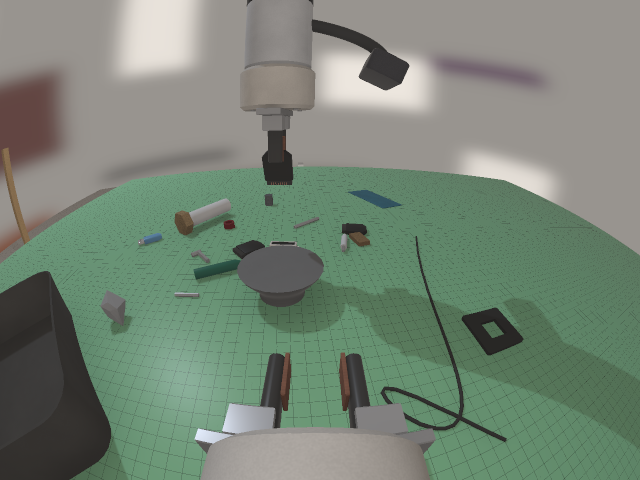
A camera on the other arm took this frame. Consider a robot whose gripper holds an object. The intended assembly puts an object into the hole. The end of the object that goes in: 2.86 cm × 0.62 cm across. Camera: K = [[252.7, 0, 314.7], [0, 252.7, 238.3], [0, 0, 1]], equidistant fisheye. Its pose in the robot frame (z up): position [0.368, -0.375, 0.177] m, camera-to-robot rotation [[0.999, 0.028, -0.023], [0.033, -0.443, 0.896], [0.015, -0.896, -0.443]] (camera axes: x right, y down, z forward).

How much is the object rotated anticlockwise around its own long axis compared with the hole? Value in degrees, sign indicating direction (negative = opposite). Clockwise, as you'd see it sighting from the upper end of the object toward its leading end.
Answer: -1
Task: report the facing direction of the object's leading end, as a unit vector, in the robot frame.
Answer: [0.01, 0.34, -0.94]
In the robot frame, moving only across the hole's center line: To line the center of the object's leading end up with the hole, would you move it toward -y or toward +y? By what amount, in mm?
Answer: Can't tell exactly from this view: probably between 2.0 mm -y and 9.0 mm +y. A closer look or another angle would help.
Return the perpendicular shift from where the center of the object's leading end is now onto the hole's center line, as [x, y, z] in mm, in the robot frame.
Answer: [1.2, 2.3, 0.0]
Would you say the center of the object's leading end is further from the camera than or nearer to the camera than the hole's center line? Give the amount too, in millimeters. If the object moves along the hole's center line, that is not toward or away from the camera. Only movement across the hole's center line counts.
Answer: Can't tell exactly from this view: probably between 12.0 mm nearer and 0.0 mm. I'd look again from closer, or from another side.
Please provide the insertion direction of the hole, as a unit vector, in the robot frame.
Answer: [0.00, 0.00, -1.00]
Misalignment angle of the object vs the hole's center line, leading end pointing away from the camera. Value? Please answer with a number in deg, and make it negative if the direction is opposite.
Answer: 20
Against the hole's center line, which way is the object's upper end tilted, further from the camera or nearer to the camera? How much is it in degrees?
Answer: 20° nearer
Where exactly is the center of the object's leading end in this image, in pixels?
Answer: (279, 183)
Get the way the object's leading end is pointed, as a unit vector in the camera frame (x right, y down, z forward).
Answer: [0.01, 0.69, 0.72]
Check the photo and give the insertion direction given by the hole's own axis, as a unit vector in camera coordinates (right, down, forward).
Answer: [-0.02, 0.90, 0.44]
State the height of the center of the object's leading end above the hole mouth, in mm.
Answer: 77.1
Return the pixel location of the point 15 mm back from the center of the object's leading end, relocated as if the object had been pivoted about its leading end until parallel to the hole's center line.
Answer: (279, 170)
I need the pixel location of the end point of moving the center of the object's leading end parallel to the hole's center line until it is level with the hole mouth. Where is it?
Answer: (282, 244)
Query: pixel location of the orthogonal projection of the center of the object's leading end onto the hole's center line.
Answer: (281, 183)
